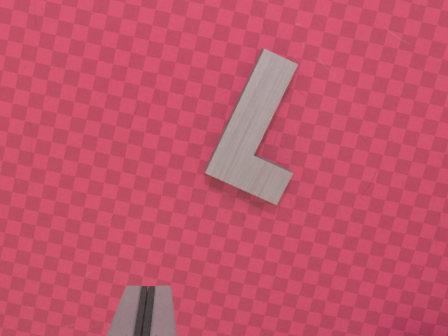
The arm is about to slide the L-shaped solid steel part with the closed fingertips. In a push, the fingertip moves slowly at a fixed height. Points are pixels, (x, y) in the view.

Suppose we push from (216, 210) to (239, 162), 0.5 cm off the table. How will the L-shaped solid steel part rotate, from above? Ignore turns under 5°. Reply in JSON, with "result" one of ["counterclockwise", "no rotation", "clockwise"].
{"result": "no rotation"}
